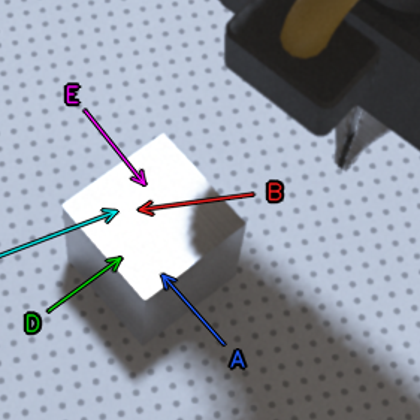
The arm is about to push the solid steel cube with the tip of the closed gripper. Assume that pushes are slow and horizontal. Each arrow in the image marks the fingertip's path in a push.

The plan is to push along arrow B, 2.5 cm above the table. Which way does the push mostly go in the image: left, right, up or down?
left

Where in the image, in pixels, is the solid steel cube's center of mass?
(152, 242)

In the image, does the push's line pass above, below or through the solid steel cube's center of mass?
Above it

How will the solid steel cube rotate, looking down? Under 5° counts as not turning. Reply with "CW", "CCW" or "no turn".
CCW
